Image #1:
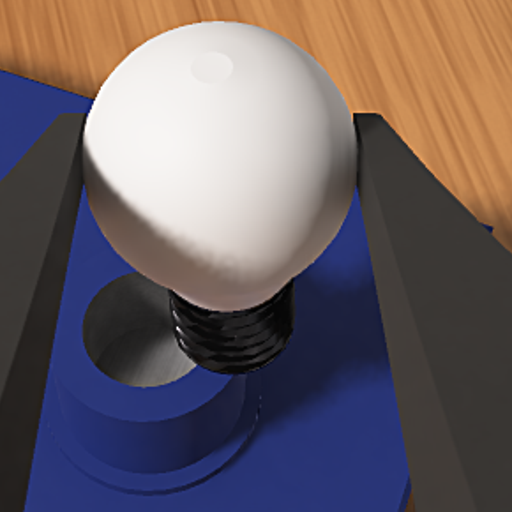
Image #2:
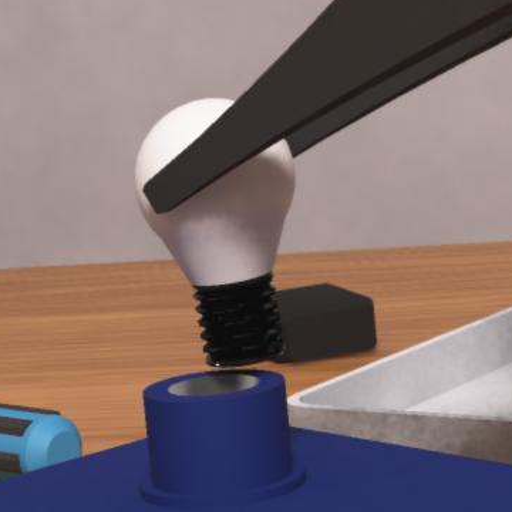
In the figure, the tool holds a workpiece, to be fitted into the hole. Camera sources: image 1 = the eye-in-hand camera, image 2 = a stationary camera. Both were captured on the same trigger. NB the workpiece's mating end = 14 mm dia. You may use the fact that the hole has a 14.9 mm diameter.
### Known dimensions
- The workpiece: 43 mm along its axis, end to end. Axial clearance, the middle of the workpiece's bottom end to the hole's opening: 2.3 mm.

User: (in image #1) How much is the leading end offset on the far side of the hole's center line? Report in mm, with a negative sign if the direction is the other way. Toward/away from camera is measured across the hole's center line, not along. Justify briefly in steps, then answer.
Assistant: Image #1: leading end at (234, 323), hole at (146, 327)
Image #2: leading end at (245, 357), hole at (213, 385)
Let g be the gap along the axis, d the offset away from image #1's camera, and s the offset to the right in image #1
s ≈ 9.9 mm
In image #1 it looks -0.6 mm out along the axis: 0.47 g + 0.88 d - 0.06 s = -0.6
In image #2 it looks 4.0 mm out along the axis: 0.98 g + 0.1 d + 0.19 s = 4.0
Solving: g = 2.3 mm, d = -1.2 mm
=> -1.2

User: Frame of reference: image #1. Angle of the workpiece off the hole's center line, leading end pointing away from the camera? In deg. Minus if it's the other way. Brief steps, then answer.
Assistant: Leading end at (234, 323)
30 mm back along its center line: (219, 159)
If it were straight, that would be at (237, 173)
The difference has a component of 14.7 px away from the camera
At about 8.68 px/mm, that's 14.7 / 8.68 = 1.7 mm
Its upper end leans asin(1.7 / 30) = 3° that way, so its leading end points towards the camera
=> -3

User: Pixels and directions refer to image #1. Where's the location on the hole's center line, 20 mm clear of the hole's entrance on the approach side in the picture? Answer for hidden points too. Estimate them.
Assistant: (138, 235)

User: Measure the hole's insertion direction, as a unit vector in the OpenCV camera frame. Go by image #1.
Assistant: [0.00, 0.61, 0.80]

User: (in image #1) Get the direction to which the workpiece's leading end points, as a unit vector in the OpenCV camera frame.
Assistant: [0.05, 0.65, 0.76]

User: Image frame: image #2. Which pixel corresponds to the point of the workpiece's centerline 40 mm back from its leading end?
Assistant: (204, 119)

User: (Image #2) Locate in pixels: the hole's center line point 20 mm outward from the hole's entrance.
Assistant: (202, 263)

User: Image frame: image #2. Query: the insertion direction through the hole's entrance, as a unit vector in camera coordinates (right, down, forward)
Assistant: [0.09, 0.99, 0.11]

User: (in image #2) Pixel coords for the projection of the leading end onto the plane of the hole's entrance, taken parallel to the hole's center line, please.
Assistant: (246, 371)

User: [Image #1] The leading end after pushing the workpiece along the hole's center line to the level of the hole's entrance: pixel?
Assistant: (234, 333)
